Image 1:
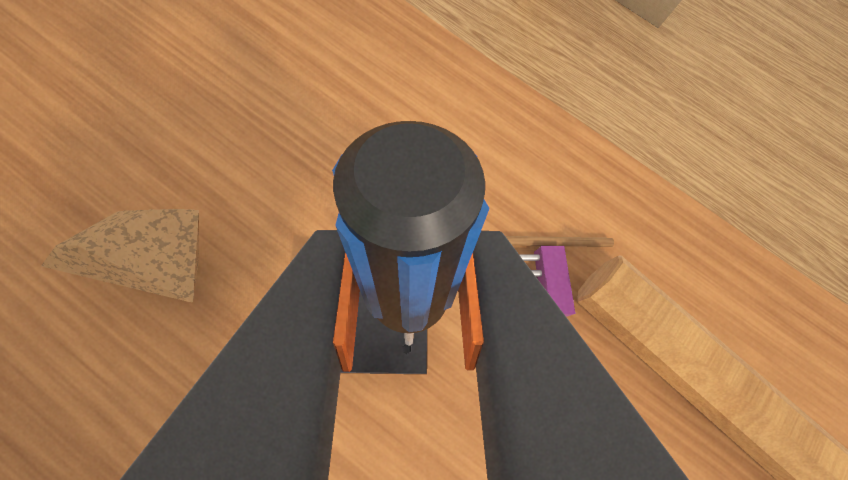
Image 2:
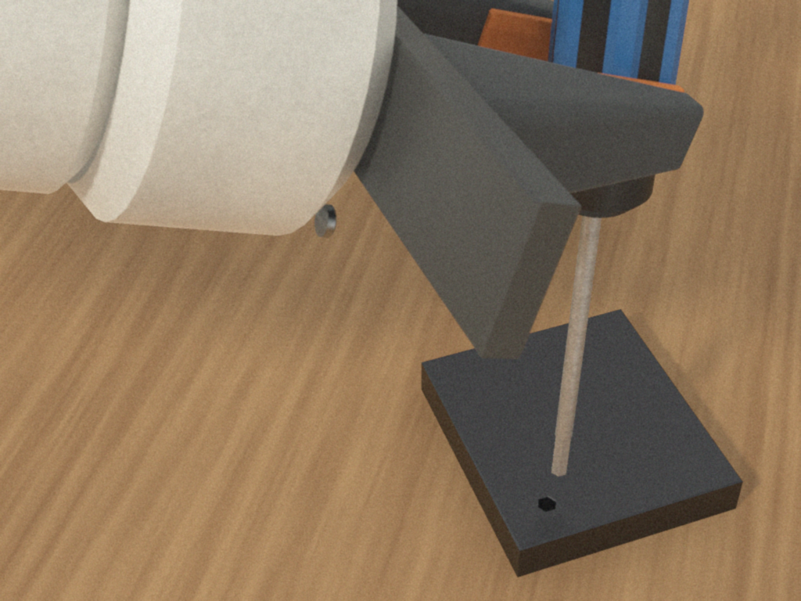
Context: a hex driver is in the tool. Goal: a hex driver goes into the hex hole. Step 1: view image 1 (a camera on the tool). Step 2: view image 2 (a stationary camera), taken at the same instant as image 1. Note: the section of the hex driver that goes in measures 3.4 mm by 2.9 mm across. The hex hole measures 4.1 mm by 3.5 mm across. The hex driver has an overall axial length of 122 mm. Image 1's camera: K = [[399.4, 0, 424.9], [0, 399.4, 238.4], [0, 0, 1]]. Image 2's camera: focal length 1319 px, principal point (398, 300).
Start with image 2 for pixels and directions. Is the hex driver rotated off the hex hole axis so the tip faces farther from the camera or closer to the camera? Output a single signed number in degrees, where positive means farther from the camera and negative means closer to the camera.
-7

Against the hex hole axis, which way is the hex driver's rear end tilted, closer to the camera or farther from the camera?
farther

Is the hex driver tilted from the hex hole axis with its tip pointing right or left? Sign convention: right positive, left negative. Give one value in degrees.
-1

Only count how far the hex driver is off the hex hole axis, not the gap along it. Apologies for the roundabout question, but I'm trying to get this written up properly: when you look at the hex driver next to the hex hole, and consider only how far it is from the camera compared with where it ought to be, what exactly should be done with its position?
Move it closer to the camera
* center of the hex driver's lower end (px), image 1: (408, 341)
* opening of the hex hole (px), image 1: (406, 348)
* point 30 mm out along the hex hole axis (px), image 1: (415, 342)
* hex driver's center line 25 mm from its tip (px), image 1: (409, 328)
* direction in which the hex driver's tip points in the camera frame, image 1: [-0.04, 0.41, 0.91]
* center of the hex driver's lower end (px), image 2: (558, 471)
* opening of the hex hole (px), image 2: (546, 503)
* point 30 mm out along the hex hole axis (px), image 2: (556, 406)
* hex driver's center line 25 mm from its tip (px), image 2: (571, 376)
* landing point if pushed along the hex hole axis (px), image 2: (555, 500)
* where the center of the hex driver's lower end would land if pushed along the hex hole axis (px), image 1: (406, 343)

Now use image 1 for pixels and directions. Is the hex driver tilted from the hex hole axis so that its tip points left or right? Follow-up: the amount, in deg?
6 degrees right

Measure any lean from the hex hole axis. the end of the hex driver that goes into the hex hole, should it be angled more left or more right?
left
